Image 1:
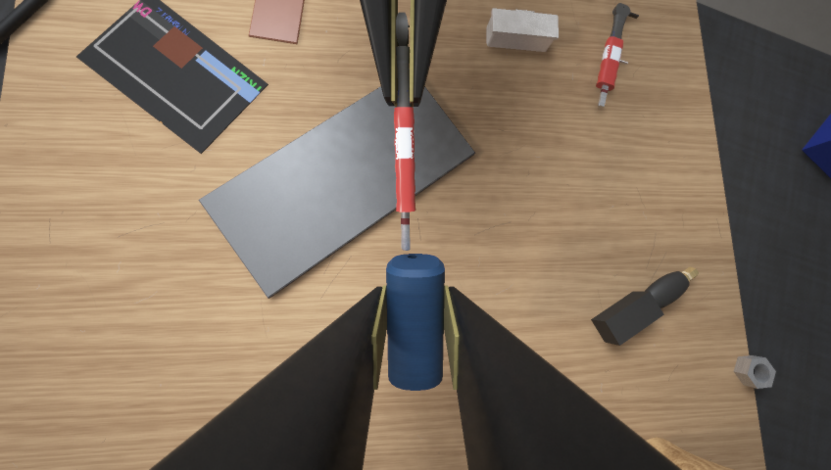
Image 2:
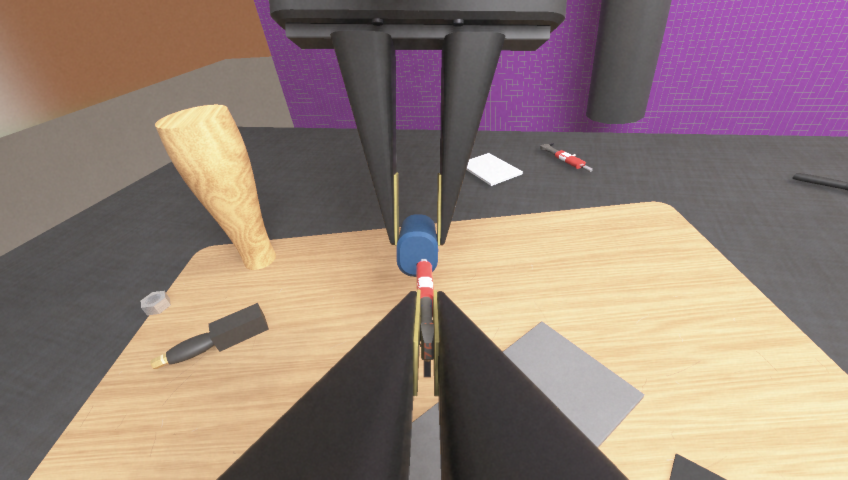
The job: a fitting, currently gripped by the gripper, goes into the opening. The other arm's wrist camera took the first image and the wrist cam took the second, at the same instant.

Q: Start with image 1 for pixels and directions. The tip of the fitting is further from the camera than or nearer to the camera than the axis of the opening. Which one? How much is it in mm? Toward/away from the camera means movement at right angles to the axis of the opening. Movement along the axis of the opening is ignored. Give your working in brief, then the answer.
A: Image 1: tip at x=407, y=249, opening at x=413, y=256
Image 2: tip at x=423, y=262, opening at x=418, y=267
Let g be the gap along the axis, d the offset away from image 1's camera, and s the offset to the right in image 1
s ≈ -2.2 mm
In image 1 it looks 2.6 mm out along the axis: 0.96 g + 0.28 d = 2.6
In image 2 it looks -2.3 mm out along the axis: 0.33 g + 0.94 d + 0.04 s = -2.3
Solving: g = 3.8 mm, d = -3.7 mm
So: 3.7 mm nearer

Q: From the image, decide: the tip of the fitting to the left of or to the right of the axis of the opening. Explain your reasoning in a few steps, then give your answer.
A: Tip at x=407, y=249, opening at x=413, y=256
Gap along the axis ≈ 3.8 mm
Pushed straight in, it lands at x=407, y=259
Its miss has a component of 6.1 px to the left
Scale that way ≈ 2.76 px/mm
Offset = 6.1 / 2.76 = 2.2 mm
So: Left

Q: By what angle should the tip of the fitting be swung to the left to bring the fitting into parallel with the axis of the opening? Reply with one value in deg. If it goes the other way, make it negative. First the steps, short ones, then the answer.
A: Tip at x=407, y=249
50 mm back along its center line: x=403, y=101
If it were straight, that would be at x=406, y=100
The difference has a component of 2.3 px to the left
At about 3.07 px/mm, that's 2.3 / 3.07 = 0.7 mm
Its tail end leans asin(0.7 / 50) = 1° that way, so its tip points to the right
So: 1

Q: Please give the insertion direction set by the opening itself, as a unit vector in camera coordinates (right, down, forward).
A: [0.00, 0.97, 0.23]

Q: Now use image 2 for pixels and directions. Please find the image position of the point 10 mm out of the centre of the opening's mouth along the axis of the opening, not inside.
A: x=418, y=274

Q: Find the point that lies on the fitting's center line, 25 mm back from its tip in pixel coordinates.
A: x=424, y=282

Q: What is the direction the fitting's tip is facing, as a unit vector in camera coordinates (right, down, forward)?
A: [-0.02, -0.27, 0.96]

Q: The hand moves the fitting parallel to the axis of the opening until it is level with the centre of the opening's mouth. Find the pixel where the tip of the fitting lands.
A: x=423, y=259

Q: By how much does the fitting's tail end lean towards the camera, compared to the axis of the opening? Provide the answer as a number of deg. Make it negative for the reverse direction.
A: -1

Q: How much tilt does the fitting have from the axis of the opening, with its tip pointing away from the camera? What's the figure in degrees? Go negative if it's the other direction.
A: -1

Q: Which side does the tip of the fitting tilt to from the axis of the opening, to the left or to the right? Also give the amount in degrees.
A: 1° left

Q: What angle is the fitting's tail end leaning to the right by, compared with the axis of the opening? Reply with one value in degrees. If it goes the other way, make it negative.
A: 1

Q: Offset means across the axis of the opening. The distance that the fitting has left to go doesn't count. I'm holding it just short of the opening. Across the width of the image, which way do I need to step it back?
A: To the left.
